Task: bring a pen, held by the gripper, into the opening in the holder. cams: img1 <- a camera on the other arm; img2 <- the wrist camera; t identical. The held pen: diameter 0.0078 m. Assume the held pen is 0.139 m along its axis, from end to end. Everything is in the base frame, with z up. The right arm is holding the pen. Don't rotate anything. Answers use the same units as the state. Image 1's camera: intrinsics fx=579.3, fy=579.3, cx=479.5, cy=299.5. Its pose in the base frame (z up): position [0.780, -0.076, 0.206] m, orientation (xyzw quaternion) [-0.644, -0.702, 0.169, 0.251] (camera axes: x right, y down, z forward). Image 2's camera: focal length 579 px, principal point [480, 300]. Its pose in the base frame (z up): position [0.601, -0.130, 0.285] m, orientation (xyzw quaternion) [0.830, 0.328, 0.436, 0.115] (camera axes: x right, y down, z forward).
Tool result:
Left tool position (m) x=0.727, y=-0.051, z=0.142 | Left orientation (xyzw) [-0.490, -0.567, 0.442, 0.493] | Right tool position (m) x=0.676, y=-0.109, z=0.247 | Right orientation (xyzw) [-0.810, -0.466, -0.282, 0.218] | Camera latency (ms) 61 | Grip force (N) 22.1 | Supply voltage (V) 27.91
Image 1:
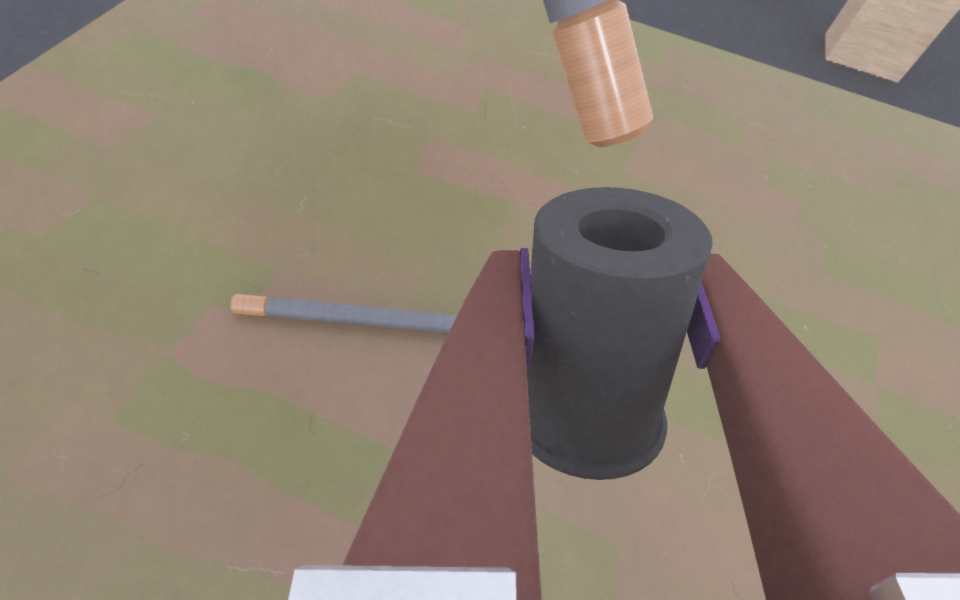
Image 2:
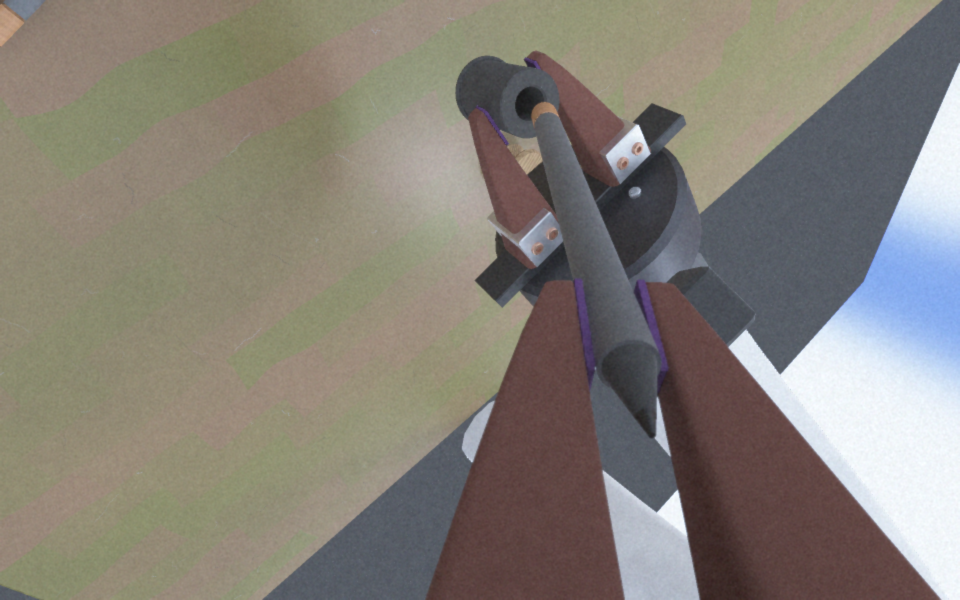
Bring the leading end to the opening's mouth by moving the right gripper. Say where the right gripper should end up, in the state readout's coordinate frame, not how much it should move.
x=0.679, y=-0.105, z=0.236
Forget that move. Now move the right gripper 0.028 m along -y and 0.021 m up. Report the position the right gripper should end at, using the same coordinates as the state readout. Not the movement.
x=0.676, y=-0.137, z=0.268
